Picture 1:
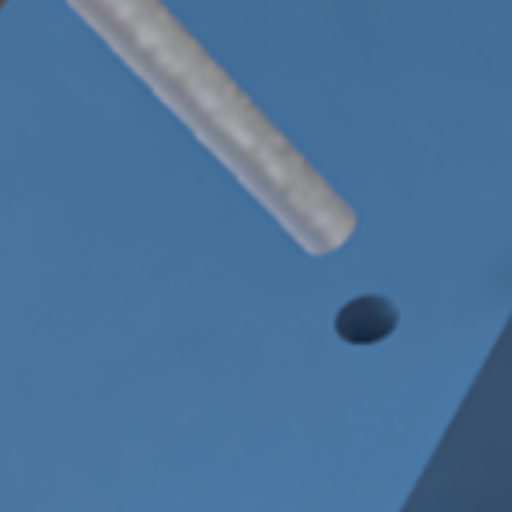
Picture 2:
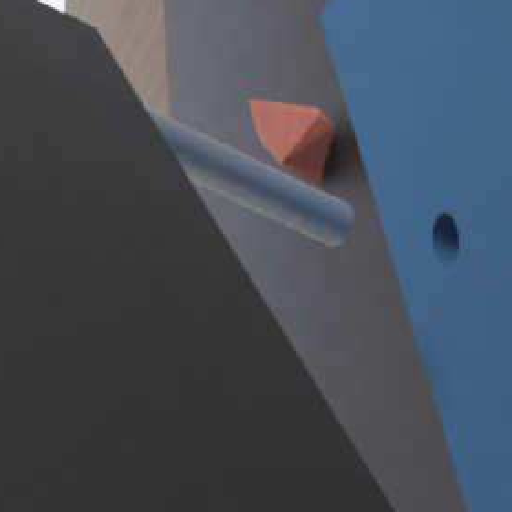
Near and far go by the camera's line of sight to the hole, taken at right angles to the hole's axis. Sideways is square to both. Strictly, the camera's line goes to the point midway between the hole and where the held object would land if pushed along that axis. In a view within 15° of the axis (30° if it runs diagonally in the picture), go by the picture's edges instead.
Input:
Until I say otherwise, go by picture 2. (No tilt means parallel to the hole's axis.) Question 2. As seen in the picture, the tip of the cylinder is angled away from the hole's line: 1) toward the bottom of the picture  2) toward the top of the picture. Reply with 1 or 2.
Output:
1
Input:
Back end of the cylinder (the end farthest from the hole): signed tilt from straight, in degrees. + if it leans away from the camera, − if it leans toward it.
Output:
-13°
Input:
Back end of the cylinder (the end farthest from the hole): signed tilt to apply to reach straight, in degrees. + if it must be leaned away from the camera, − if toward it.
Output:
13°
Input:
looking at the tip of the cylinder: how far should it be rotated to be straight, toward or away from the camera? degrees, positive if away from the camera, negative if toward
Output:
-13°
